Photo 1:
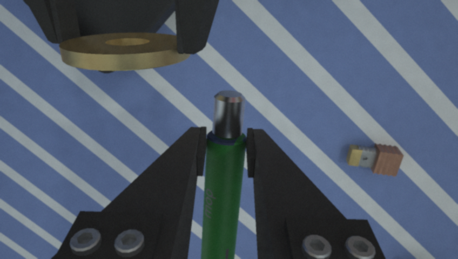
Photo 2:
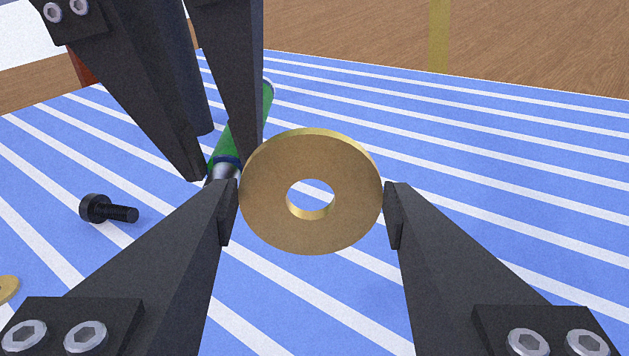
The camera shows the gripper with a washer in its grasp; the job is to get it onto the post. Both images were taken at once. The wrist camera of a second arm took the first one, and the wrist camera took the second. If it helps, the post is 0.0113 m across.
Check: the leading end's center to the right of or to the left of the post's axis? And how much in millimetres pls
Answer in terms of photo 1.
Left, 34 mm
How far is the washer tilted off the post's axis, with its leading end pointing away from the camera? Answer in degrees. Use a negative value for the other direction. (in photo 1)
+1
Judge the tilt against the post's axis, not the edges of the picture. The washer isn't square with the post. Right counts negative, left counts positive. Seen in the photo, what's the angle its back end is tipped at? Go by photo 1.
3°
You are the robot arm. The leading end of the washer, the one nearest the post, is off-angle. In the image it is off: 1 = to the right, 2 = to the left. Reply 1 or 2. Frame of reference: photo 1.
1
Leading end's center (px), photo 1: (129, 55)
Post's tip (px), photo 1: (230, 93)
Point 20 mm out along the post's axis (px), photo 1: (234, 35)
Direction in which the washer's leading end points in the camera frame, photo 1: [-0.02, 0.91, 0.42]
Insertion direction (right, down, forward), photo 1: [-0.07, 0.92, 0.39]
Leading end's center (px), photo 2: (310, 191)
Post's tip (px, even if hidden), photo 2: (215, 200)
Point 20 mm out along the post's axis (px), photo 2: (199, 242)
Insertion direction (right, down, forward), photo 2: [0.05, -0.55, 0.83]
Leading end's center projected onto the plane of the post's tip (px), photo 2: (312, 168)
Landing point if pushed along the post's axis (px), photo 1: (131, 90)
